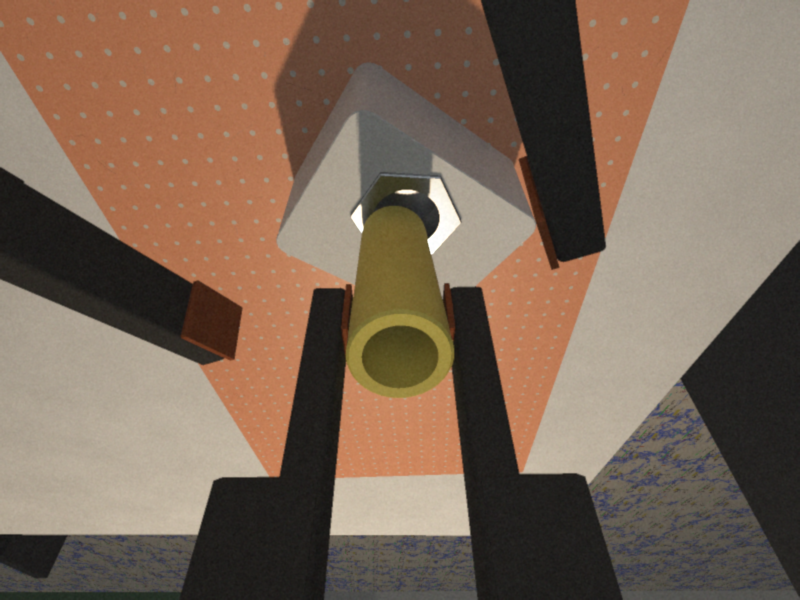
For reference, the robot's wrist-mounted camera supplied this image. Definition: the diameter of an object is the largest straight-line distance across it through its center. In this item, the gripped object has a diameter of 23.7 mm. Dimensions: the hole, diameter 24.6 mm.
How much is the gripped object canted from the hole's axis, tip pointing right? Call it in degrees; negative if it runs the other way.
-1
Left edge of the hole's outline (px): [372, 220]

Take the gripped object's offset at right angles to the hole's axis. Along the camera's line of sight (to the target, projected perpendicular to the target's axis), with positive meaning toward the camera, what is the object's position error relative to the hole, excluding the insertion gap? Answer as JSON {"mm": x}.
{"mm": -5.1}
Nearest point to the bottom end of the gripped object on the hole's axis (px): [406, 225]
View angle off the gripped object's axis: 20°
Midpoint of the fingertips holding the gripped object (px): [397, 302]

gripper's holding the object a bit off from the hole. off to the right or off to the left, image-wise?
to the left

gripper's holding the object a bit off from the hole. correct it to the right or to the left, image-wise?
to the right
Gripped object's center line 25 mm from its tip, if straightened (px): [394, 284]
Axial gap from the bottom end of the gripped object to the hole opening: 3.6 mm
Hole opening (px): [406, 219]

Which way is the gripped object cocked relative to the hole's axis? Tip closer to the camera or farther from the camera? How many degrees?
17° farther

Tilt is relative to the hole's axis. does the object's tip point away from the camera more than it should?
yes
